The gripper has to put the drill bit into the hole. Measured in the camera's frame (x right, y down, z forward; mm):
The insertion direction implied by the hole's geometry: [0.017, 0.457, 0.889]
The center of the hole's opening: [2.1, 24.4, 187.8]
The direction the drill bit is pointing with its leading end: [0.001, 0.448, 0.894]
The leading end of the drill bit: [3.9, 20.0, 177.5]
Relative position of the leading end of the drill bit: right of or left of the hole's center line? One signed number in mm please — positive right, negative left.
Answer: 2.0
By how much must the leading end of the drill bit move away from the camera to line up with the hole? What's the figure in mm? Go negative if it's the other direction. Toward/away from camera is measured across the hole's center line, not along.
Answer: 0.8
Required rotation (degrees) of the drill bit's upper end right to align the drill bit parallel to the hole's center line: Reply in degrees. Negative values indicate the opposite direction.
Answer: -1
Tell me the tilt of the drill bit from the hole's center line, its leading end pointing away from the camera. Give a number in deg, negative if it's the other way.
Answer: 1
